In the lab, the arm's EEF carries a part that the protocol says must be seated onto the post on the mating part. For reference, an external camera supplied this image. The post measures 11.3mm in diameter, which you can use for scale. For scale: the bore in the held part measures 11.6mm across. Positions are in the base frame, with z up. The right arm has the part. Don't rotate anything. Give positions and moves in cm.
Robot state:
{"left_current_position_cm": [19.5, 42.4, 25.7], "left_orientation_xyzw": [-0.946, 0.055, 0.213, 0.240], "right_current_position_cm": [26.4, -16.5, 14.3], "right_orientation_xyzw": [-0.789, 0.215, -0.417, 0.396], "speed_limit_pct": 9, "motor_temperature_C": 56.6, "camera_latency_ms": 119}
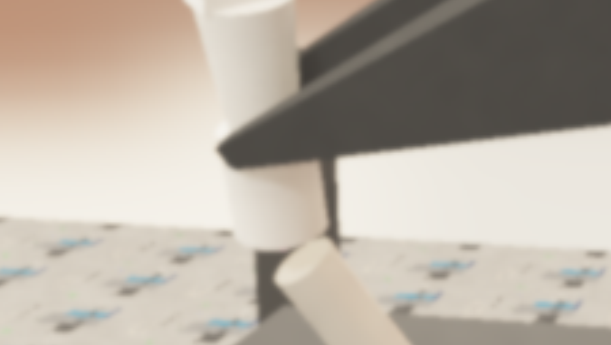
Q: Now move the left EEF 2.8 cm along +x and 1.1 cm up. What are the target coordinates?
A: [22.3, 42.4, 26.8]
